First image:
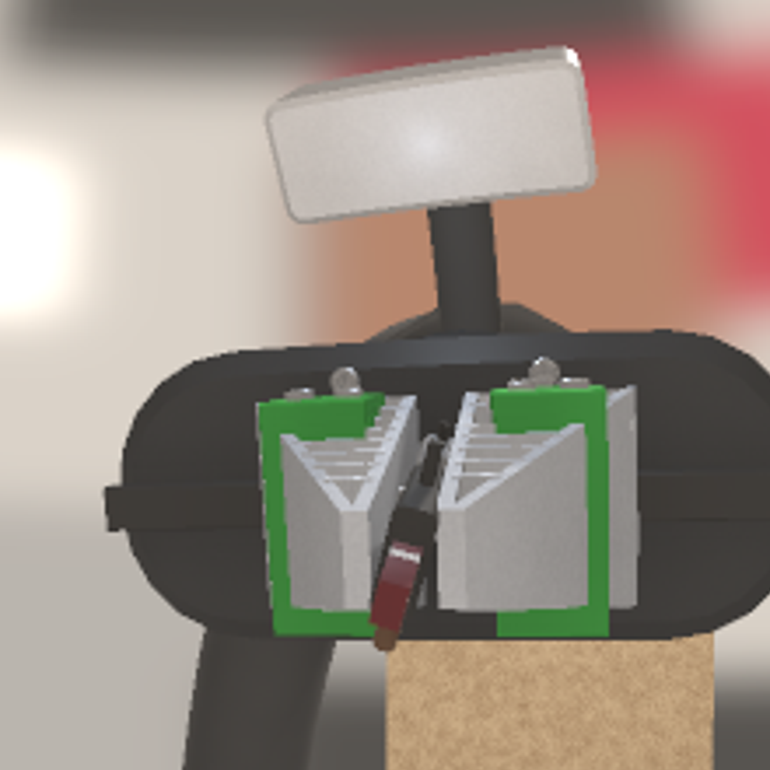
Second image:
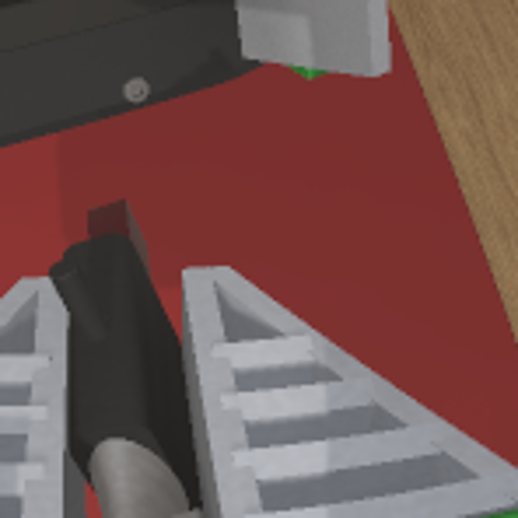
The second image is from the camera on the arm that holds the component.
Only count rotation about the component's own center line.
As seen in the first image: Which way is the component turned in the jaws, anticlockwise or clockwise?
clockwise
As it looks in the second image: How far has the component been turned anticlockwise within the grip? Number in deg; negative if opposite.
18
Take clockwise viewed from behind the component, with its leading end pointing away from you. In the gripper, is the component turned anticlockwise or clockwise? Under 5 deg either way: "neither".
anticlockwise
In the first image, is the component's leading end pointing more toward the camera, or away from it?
toward
